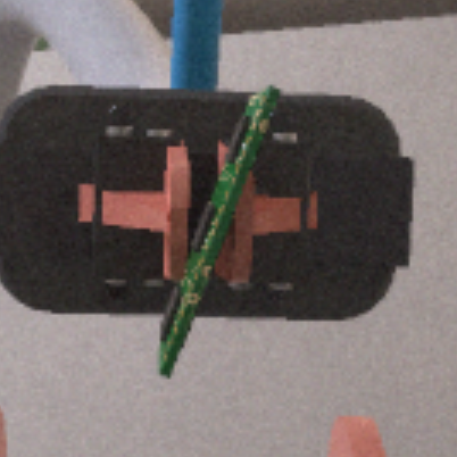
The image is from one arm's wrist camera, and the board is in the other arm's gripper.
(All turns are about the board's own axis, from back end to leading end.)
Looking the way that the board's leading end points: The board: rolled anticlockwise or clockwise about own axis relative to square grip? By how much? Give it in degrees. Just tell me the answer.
Anticlockwise, 19 degrees
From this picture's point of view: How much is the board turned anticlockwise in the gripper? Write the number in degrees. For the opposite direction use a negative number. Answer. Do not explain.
-19
